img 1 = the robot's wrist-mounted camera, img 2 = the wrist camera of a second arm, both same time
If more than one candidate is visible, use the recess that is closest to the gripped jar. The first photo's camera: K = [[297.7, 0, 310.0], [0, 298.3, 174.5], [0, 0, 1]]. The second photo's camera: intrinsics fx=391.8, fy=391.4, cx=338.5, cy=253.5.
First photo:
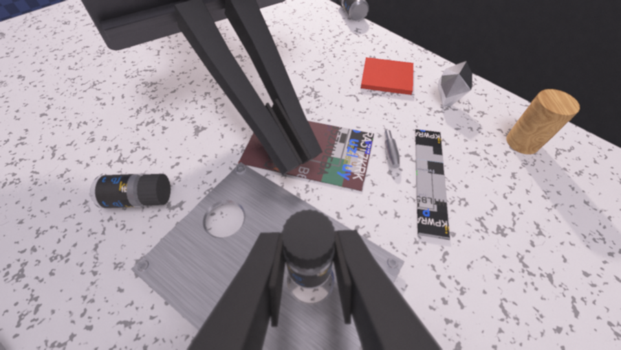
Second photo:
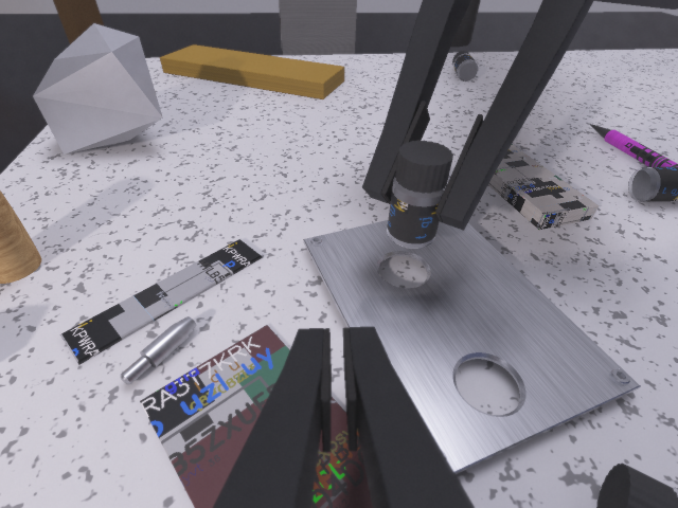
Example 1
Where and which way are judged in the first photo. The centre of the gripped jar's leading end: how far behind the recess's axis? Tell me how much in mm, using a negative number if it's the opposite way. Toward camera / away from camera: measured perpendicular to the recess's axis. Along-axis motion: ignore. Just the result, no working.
0.1
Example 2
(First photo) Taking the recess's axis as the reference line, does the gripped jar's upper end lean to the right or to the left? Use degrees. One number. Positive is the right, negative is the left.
0
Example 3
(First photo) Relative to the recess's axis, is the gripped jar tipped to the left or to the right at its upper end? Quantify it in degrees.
0°
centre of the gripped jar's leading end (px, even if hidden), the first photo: (309, 267)
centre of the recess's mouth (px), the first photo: (310, 279)
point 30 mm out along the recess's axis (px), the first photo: (310, 261)
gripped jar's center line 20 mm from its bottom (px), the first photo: (309, 253)
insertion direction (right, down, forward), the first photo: [0.01, 0.57, 0.82]
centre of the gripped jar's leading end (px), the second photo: (410, 236)
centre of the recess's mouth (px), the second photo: (403, 268)
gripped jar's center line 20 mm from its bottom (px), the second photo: (417, 199)
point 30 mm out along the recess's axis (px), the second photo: (412, 220)
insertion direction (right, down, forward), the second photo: [-0.02, 0.75, 0.66]
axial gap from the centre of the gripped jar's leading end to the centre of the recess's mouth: 21.1 mm
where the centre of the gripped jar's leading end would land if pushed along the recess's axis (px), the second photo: (404, 269)
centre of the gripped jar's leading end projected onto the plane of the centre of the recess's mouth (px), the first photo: (310, 279)
